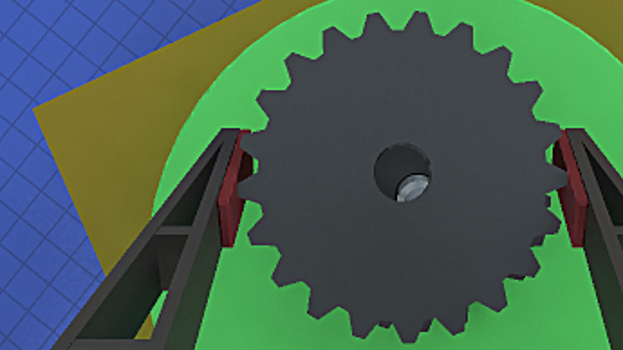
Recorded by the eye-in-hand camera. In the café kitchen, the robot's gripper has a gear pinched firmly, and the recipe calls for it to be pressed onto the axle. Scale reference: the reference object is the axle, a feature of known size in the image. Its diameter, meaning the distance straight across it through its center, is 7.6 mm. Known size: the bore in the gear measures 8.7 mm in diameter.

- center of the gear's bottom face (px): (401, 173)
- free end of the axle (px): (420, 204)
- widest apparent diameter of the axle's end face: 34 px
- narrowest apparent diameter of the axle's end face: 33 px
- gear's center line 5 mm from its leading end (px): (402, 172)
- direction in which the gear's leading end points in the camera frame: [-0.02, 0.17, 0.99]
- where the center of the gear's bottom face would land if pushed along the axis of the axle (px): (401, 173)
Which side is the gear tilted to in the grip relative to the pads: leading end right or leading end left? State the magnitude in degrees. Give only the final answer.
left, 1°
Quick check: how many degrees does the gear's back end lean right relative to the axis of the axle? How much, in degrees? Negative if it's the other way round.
1
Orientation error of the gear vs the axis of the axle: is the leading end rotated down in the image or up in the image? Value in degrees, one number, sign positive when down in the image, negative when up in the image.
4
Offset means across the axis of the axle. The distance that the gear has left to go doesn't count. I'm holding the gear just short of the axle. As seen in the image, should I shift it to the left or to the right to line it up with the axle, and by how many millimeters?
To the right, 3.0 mm
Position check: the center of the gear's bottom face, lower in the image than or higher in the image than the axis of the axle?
higher
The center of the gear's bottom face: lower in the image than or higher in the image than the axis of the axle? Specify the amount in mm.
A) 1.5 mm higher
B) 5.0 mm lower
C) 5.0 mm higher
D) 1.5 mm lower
C
